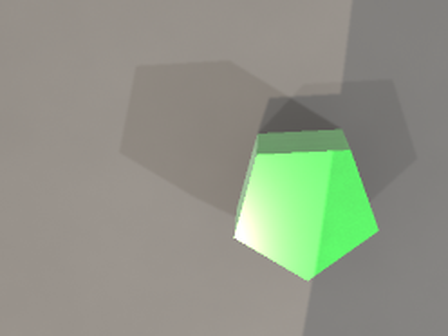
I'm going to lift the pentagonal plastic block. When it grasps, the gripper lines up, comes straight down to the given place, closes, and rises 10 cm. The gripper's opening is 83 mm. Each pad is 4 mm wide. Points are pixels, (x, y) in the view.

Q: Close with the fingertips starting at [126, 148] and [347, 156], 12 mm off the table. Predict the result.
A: A finger hits the pentagonal plastic block on the way in.
